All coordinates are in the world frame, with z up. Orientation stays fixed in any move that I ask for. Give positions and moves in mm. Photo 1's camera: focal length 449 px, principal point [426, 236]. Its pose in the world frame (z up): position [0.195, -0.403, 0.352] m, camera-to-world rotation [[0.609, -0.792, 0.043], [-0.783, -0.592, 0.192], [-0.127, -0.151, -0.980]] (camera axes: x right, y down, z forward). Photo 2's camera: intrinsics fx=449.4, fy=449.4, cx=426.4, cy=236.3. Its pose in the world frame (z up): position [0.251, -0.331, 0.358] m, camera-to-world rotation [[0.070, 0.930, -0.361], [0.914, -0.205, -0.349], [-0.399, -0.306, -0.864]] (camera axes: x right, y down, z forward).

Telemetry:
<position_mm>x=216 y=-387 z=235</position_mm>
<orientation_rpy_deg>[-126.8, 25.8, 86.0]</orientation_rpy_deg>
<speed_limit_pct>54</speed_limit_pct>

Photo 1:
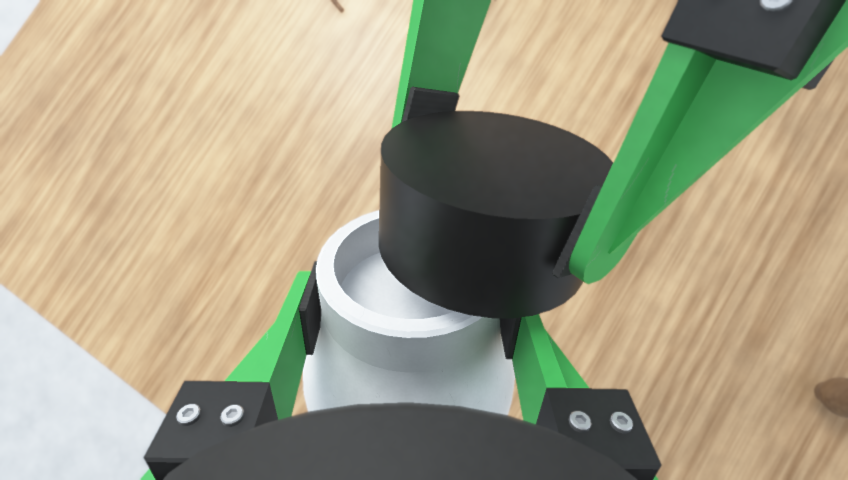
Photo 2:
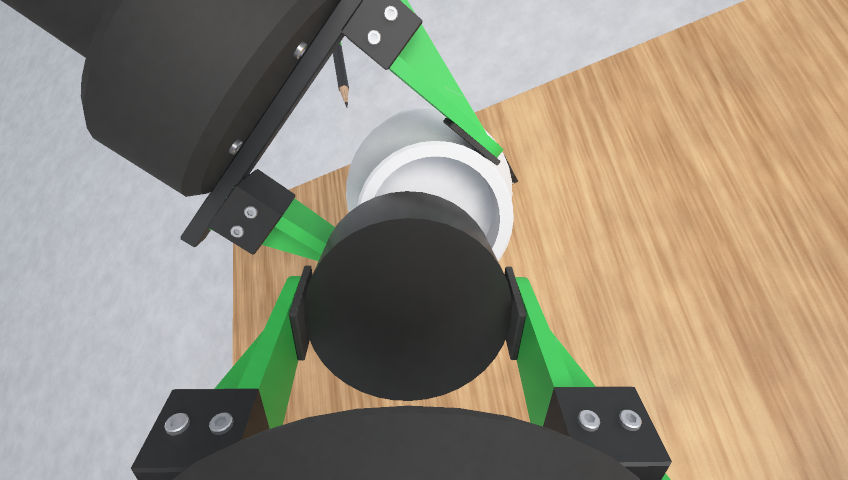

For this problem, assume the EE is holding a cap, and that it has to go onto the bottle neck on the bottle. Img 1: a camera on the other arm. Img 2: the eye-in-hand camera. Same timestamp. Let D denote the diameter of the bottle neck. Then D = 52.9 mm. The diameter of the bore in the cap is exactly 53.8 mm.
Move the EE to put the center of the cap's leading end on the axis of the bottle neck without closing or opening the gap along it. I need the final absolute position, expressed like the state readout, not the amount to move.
x=203 y=-374 z=240
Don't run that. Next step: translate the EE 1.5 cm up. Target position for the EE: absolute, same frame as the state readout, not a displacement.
x=216 y=-387 z=250
